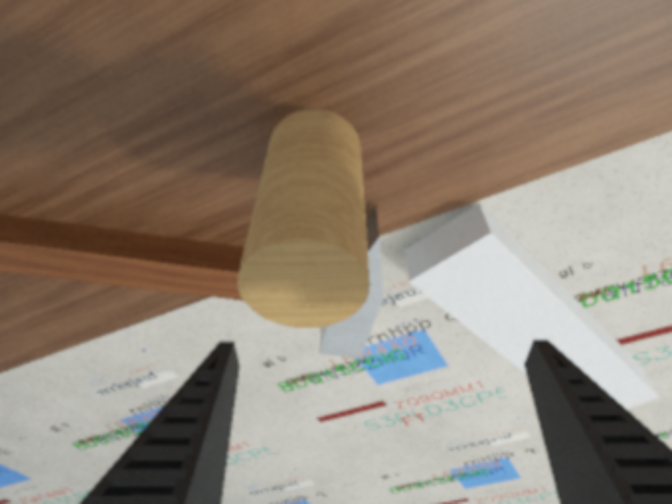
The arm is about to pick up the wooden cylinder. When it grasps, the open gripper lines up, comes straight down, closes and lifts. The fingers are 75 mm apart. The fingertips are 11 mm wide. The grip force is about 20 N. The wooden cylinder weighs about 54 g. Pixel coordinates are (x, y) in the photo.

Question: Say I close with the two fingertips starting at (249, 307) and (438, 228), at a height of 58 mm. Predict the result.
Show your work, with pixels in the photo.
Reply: Way in: clear.
The fingers overlap it by 17 mm from their tips.
Width at the pads: 36 mm
Once gripped, the pads press on it about 20° from head-on.
Weight: about 54 g
Center of mass: (310, 205), 15 mm horizontally from the middle of where it's gripped
The pads can hold that.
Answer: It's held firmly, and lifts cleanly.
